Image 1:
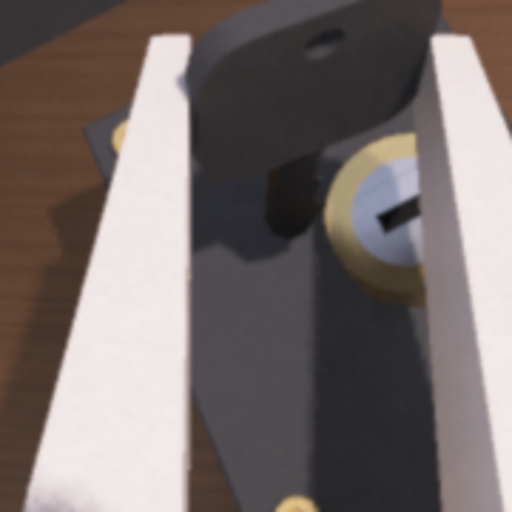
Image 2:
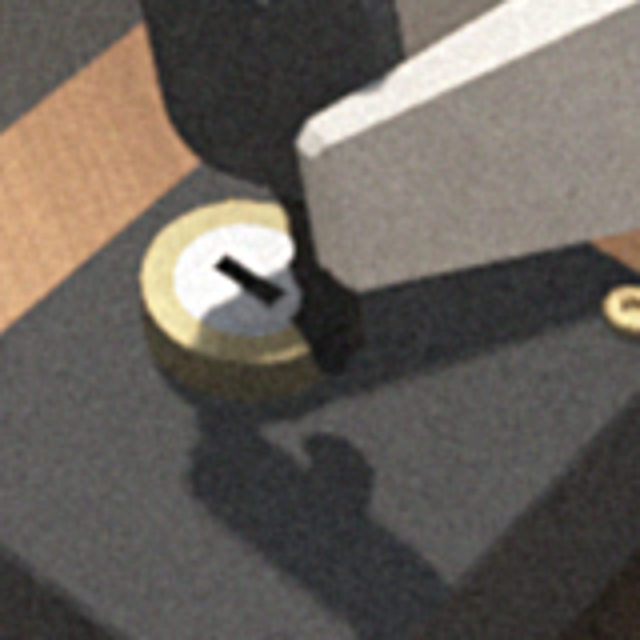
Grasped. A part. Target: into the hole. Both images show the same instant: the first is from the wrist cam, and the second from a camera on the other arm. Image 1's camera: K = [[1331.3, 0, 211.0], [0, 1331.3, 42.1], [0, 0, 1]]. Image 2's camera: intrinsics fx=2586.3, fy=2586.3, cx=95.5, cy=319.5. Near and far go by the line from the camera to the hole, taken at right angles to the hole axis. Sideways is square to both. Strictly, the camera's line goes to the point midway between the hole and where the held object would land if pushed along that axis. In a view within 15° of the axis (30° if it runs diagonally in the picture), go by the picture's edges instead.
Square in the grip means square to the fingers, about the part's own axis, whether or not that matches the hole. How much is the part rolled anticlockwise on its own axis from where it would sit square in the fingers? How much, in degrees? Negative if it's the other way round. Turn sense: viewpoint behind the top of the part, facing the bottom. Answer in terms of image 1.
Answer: 24

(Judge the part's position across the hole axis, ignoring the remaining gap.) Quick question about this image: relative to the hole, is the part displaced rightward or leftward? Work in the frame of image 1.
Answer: It's displaced leftward.

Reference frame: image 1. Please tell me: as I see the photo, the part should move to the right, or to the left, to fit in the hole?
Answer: To the right

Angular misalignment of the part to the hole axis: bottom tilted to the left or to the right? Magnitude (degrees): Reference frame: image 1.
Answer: left, 17°

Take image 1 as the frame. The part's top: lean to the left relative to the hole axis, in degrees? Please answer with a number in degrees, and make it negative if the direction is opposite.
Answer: -17
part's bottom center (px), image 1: (294, 229)
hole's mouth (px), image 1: (408, 210)
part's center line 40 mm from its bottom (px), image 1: (318, 12)
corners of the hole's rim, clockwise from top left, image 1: (374, 216), (431, 187), (441, 205), (384, 234)
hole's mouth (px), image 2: (248, 280)
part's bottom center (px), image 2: (333, 366)
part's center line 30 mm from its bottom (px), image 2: (275, 66)
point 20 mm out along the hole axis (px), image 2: (262, 116)
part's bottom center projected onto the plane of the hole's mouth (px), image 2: (331, 376)
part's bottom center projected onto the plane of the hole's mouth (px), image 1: (297, 233)

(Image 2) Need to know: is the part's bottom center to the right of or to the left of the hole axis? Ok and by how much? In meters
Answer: right, 0.008 m

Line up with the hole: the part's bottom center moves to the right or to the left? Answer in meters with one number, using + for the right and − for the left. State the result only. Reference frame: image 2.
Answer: -0.008
